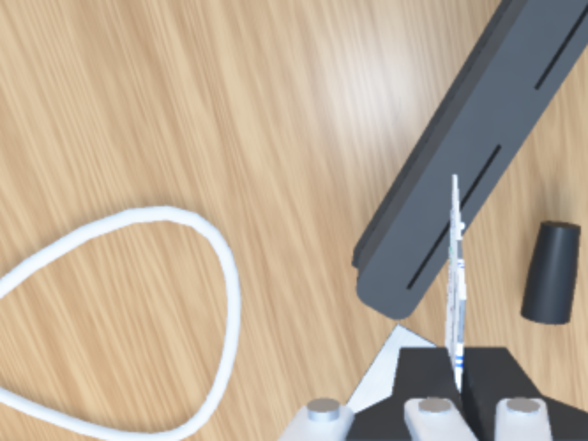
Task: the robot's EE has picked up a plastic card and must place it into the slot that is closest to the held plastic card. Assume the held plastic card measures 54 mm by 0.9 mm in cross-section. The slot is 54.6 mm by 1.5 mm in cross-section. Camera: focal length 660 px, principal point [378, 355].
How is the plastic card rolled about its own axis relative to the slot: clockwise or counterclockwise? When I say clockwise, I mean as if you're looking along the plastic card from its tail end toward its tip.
counterclockwise

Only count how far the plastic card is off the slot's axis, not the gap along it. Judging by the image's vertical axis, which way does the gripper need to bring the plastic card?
Up

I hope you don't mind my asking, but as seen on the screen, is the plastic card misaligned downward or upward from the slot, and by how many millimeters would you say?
Downward, 8.4 mm

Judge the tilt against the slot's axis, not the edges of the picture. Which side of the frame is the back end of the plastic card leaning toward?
Left

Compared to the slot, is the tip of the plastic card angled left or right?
Right.

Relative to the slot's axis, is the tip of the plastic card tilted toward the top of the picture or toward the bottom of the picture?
up

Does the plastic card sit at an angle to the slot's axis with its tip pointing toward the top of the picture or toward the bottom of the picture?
up

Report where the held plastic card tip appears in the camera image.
[450, 269]

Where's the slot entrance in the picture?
[452, 220]

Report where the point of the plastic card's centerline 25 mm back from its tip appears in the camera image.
[451, 304]

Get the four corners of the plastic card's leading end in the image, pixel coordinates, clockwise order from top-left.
[453, 179], [456, 179], [447, 349], [444, 349]

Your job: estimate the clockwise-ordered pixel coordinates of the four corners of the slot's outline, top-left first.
[496, 146], [500, 148], [410, 288], [407, 286]

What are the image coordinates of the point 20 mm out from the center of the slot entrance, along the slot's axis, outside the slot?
[459, 232]

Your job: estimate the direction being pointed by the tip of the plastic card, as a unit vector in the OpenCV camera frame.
[0.09, -0.46, 0.88]

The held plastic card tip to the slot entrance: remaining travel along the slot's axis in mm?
Unclear from nearly end-on: roughly 20 to 43 mm. A side view would help.

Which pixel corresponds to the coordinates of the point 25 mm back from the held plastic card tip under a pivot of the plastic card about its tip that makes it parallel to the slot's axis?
[460, 294]

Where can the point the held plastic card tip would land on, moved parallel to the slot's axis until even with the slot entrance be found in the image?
[440, 245]

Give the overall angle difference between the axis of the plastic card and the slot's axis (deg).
8

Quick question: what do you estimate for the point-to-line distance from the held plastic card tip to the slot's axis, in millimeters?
9.1
